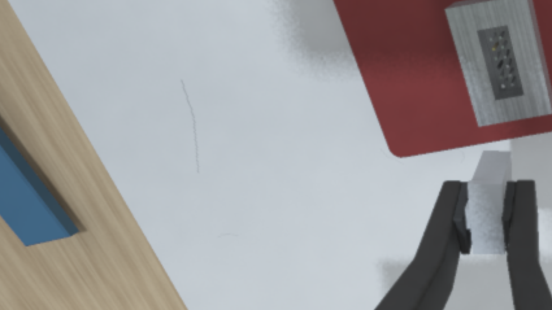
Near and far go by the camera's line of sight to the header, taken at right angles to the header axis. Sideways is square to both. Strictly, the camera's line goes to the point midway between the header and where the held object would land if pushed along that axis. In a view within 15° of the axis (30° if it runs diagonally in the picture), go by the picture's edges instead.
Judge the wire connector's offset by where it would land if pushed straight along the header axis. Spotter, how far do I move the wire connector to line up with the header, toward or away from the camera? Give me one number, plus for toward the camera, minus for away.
+30 mm
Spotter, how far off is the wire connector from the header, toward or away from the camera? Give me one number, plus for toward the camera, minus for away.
-30 mm
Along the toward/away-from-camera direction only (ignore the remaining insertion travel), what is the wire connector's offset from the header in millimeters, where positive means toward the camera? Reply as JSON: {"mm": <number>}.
{"mm": -30}
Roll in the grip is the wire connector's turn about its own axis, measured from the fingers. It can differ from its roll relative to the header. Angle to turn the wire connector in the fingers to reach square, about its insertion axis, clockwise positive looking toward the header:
-2°
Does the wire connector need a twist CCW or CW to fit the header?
It needs a 12° twist CCW.
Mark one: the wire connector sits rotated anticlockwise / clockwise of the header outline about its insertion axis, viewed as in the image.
clockwise
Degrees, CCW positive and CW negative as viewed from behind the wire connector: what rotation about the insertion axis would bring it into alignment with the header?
12°
